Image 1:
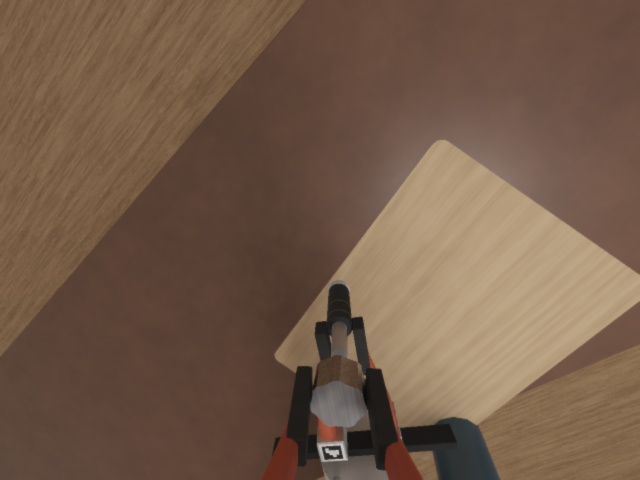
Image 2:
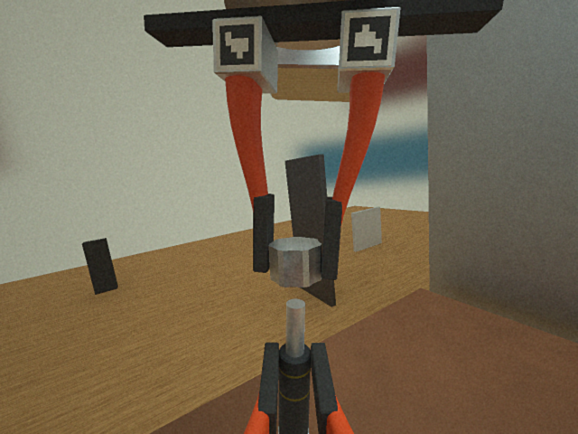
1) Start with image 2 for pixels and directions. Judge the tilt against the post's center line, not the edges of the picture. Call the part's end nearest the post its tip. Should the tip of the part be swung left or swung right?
It should be swung left.
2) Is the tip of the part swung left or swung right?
It's swung right.
